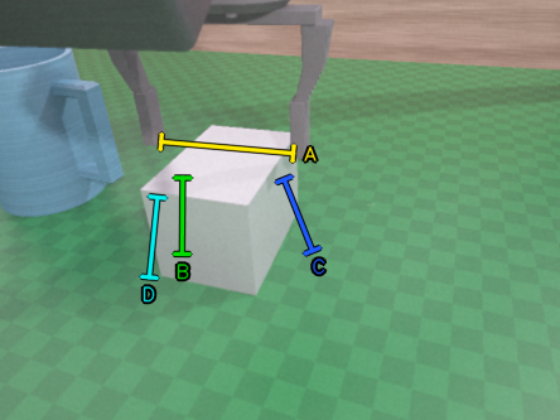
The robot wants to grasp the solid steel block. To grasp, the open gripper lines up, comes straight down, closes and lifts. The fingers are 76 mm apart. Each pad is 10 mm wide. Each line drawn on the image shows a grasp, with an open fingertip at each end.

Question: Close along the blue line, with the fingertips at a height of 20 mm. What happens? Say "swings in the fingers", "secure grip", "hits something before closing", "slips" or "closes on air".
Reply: slips
